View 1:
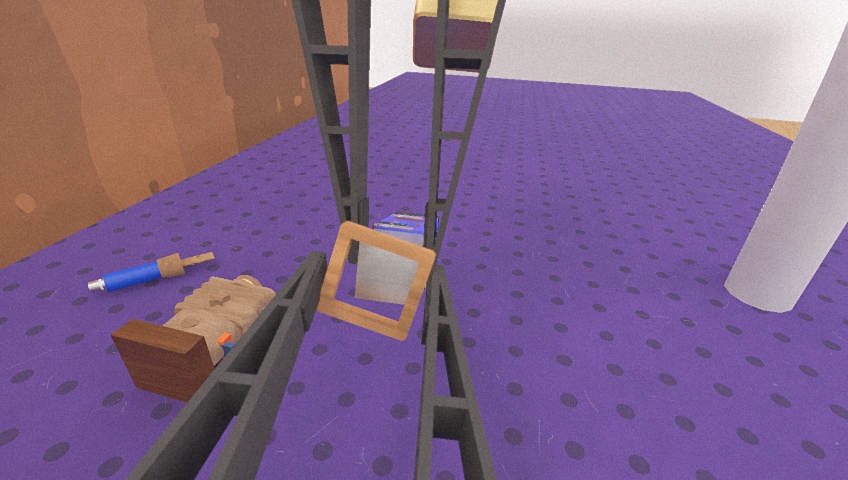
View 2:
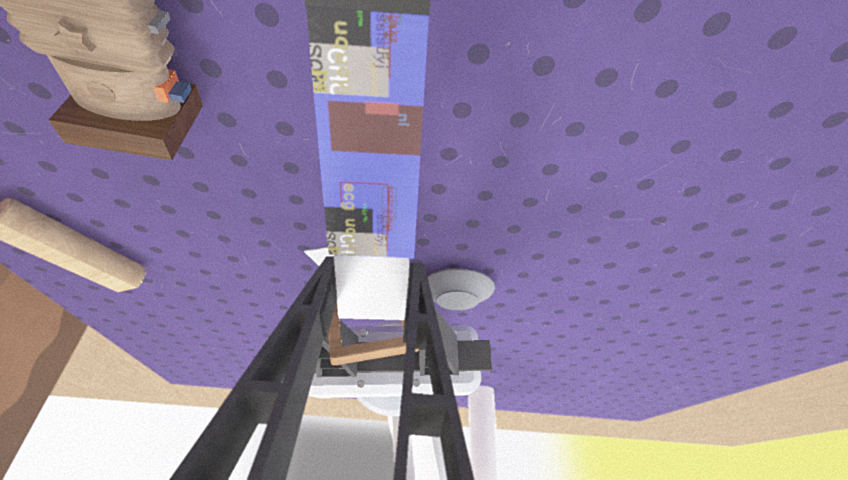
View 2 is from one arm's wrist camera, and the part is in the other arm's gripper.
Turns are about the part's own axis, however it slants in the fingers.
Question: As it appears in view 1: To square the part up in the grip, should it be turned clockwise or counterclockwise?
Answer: Counterclockwise
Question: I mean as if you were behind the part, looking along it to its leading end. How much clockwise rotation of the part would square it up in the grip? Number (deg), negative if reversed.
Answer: -13
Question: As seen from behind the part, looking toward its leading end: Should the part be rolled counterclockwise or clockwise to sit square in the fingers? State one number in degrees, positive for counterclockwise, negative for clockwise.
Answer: 13
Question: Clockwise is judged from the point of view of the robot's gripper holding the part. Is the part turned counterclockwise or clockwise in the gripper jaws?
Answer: Clockwise
